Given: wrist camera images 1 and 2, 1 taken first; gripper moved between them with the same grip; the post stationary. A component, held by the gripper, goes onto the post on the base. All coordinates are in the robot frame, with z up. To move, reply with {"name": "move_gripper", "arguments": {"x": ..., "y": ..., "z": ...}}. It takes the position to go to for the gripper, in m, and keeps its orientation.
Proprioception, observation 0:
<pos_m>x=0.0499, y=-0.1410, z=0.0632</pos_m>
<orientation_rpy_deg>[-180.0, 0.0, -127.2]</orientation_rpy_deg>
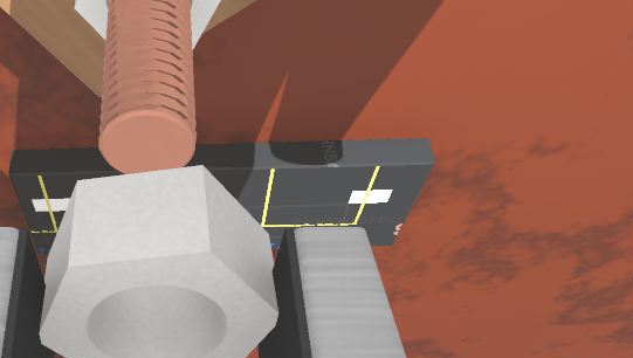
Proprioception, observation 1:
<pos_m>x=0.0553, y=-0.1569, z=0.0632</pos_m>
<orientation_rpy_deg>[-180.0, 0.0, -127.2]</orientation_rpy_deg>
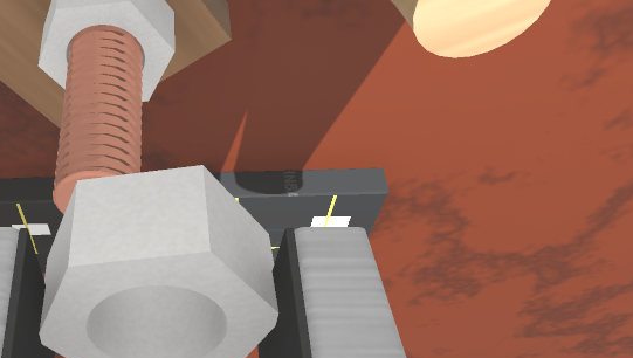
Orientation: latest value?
[-180.0, 0.0, -127.2]
